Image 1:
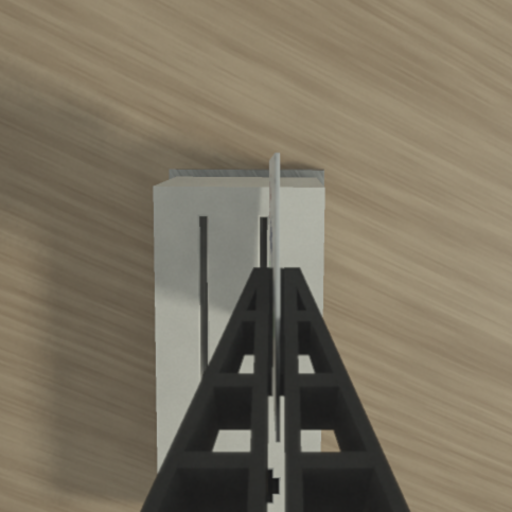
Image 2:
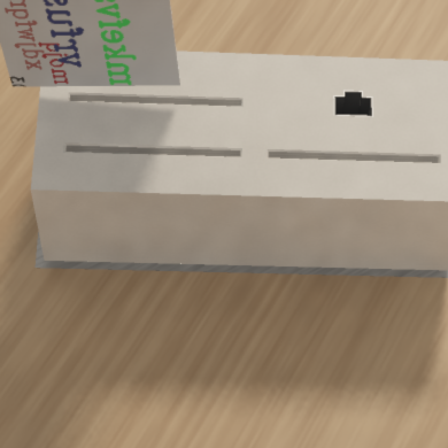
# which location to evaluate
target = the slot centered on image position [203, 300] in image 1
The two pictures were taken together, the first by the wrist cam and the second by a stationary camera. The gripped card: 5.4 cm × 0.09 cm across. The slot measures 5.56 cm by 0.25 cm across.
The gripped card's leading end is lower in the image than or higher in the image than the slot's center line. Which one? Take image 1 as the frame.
Higher
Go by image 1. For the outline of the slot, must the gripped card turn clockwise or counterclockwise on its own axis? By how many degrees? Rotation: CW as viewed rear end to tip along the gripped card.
0 deg
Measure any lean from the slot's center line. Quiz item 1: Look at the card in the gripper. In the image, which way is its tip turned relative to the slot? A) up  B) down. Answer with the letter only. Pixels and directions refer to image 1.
B
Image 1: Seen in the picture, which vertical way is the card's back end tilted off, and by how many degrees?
Up, 3°
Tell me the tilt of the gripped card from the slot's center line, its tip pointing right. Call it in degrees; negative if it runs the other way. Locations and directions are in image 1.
-2
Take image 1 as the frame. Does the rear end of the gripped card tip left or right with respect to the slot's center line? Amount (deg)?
2 deg right
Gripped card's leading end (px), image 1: [270, 245]
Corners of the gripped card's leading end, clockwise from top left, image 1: [269, 165], [272, 165], [272, 324], [269, 324]
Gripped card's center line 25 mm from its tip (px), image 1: [272, 255]
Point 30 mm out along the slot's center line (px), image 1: [190, 328]
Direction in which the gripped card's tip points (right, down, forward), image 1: [-0.03, -0.06, 1.00]
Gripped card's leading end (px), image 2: [96, 85]
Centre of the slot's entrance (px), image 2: [153, 150]
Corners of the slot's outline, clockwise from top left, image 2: [65, 144], [240, 149], [240, 156], [65, 150]
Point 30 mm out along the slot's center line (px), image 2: [150, 96]
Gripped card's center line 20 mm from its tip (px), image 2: [88, 46]
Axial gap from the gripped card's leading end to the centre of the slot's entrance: 3.4 mm
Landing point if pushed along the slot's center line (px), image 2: [97, 91]
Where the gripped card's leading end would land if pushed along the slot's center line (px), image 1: [270, 243]
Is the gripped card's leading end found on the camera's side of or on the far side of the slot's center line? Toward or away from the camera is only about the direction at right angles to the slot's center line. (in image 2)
Far side
